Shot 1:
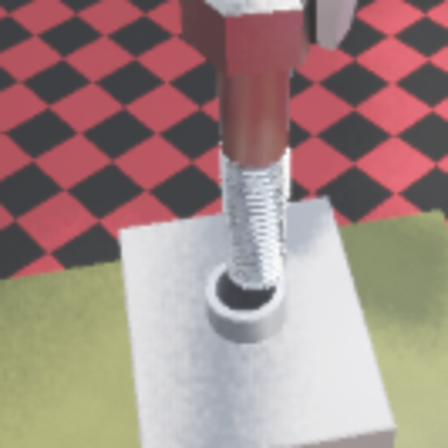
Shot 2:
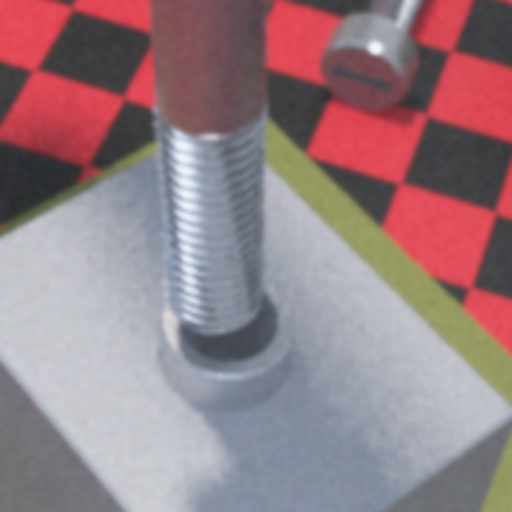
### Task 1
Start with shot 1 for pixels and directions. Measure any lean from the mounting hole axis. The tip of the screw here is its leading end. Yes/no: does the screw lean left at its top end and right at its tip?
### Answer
no

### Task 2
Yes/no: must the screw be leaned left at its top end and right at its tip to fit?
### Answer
yes

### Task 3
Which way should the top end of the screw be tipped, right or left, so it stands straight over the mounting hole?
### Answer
It should be tipped left.

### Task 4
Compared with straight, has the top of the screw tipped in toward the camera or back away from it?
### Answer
It has tipped 2 degrees in toward the camera.

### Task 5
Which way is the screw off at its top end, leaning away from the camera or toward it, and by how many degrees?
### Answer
Toward the camera, 2°

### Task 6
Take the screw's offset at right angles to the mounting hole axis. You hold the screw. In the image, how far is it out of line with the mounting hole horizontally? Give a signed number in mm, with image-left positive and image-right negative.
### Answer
-2 mm

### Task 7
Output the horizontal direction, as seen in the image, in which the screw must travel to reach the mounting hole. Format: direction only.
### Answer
left
